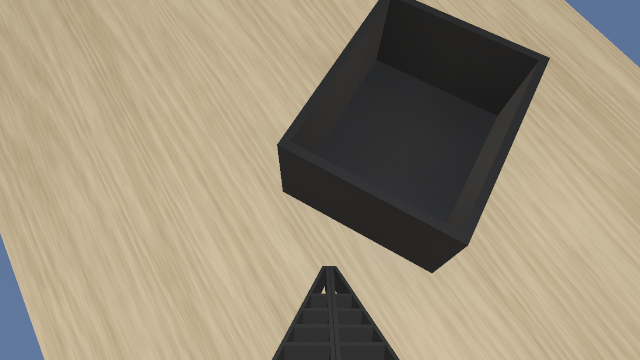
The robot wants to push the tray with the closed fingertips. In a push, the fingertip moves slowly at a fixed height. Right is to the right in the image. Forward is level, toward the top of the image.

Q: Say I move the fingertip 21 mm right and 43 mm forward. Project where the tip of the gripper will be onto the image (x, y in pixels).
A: (372, 185)

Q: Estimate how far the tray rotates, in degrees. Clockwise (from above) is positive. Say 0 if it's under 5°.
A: 0

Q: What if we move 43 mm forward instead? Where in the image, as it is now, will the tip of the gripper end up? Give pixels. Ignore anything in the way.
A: (328, 185)

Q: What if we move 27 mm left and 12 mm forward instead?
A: (267, 247)

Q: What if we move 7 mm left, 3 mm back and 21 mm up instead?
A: (313, 271)

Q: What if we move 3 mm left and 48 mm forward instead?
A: (322, 175)
